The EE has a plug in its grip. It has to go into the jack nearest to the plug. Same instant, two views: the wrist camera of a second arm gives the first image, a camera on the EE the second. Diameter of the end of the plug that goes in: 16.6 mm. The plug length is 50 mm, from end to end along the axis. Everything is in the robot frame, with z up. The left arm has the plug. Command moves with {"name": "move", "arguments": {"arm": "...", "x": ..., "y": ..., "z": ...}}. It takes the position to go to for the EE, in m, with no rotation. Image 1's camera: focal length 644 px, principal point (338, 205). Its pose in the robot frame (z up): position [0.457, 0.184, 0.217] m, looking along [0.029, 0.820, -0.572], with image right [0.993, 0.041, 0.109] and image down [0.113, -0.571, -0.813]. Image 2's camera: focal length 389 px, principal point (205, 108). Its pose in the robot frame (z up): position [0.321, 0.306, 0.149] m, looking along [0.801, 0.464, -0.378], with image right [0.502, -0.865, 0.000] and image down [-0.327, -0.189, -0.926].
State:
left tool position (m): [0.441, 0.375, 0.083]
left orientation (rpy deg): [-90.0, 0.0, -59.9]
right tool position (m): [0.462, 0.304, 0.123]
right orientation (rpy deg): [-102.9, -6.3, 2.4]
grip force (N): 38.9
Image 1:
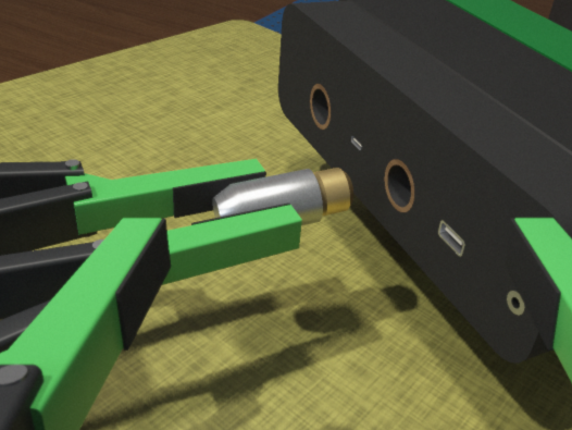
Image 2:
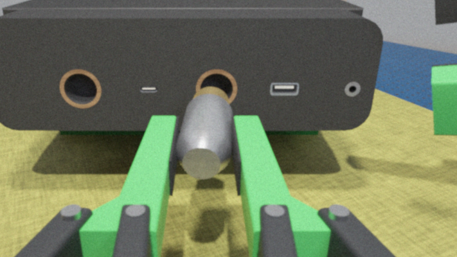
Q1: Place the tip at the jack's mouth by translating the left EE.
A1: {"name": "move", "arguments": {"arm": "left", "x": 0.461, "y": 0.383, "z": 0.081}}

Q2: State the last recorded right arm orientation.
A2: [-102.9, -6.3, 2.4]
